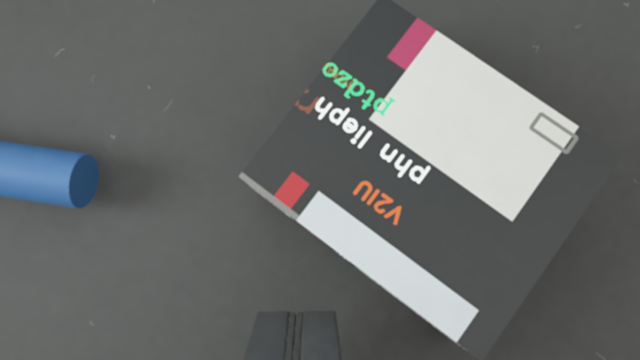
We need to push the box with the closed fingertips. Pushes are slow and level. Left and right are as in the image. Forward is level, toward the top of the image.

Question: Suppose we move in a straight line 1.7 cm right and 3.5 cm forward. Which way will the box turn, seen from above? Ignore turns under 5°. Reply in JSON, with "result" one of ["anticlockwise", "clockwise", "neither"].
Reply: {"result": "clockwise"}

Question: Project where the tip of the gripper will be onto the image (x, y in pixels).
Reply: (360, 206)

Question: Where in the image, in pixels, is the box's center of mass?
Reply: (419, 175)

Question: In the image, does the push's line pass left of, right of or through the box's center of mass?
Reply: Left of it

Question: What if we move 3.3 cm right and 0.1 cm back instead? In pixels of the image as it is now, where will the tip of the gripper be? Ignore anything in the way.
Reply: (426, 345)

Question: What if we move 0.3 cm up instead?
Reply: (297, 342)
